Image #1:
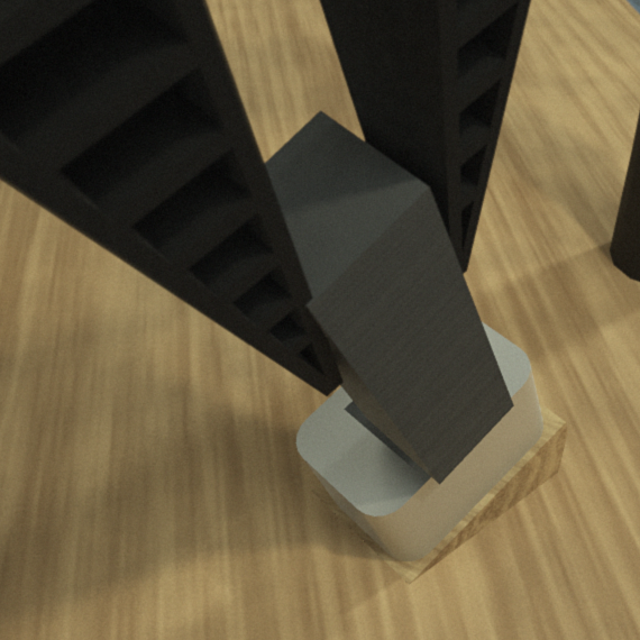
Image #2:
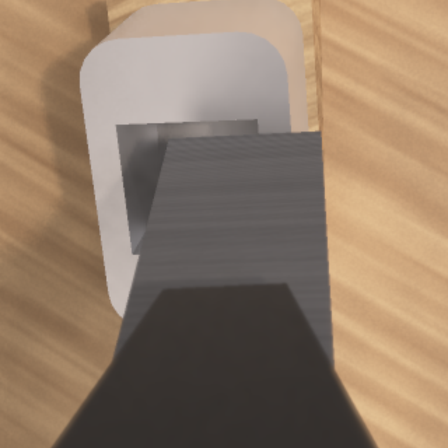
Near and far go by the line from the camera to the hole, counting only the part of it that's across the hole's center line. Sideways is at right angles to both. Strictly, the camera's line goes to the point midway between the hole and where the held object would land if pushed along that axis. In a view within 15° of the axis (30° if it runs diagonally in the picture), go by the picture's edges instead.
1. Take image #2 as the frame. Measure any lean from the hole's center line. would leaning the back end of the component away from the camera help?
no
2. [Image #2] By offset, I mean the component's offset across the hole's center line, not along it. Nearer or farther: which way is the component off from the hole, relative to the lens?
Nearer
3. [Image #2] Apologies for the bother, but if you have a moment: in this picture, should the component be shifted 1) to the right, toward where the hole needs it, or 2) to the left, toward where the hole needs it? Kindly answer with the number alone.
2
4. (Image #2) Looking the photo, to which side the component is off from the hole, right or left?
Right
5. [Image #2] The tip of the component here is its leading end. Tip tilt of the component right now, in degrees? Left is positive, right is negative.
+7°
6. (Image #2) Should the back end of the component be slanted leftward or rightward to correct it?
It should be slanted leftward.
